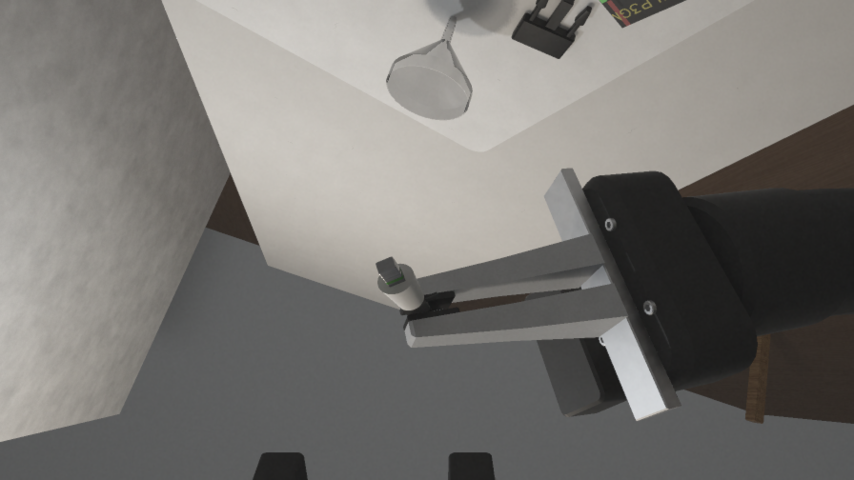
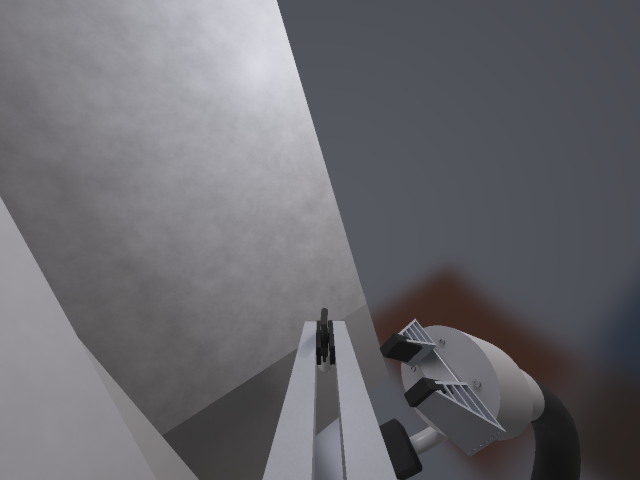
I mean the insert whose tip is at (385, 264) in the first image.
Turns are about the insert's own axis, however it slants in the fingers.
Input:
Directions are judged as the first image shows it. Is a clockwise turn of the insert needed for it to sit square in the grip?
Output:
Yes
